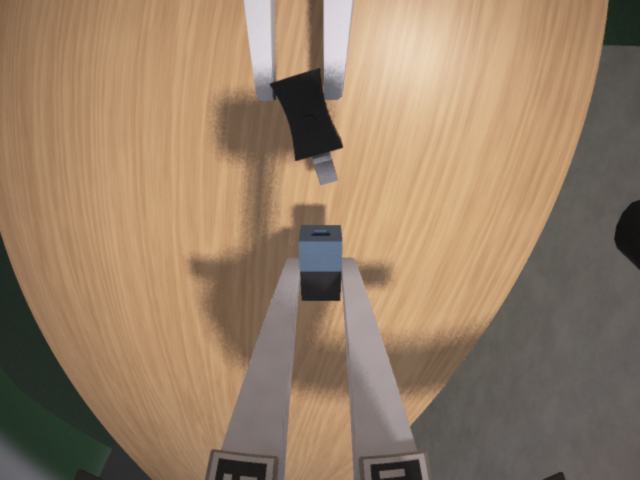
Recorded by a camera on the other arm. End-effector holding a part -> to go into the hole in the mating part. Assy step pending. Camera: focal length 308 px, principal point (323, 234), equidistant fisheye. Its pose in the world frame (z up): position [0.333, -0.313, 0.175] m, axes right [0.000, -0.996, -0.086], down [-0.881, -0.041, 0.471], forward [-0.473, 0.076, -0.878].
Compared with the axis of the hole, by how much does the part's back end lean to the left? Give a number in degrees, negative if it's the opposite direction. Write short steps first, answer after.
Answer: Tip at (329, 181)
30 mm back along its center line: (307, 111)
If it were straight, that would be at (329, 108)
The difference has a component of 21.9 px to the left
At about 2.6 px/mm, that's 21.9 / 2.6 = 8.4 mm
Its back end leans asin(8.4 / 30) = 16° that way, so its tip points to the right
Final answer: 16
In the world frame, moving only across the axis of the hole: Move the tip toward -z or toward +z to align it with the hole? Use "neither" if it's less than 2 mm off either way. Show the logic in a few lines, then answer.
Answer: Move to the right ≈ -3.5 mm, along [0.00, -1.00, -0.08]
Move further from the camera ≈ -3.1 mm, along [0.00, 0.08, -1.00]
z: -3.5 × -0.08 + -3.1 × -1.0 = 3.4 mm
Final answer: +z
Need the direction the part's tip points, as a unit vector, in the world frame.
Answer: [-0.96, -0.28, -0.04]
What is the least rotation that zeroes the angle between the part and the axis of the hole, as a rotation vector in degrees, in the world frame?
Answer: [0, 2, -16]
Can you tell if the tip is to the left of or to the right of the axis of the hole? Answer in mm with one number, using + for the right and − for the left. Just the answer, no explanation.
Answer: 3.5
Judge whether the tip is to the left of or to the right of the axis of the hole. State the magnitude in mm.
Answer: Right, 3.5 mm
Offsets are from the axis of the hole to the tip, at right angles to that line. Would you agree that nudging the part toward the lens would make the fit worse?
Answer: No
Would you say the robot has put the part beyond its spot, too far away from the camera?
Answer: Yes
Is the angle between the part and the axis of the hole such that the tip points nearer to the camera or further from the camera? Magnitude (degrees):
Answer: Further, 1°
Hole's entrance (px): (320, 232)
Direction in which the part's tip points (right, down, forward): [0.28, 0.84, 0.47]
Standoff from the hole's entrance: 22.5 mm
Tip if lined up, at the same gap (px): (320, 183)
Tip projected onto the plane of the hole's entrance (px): (328, 229)
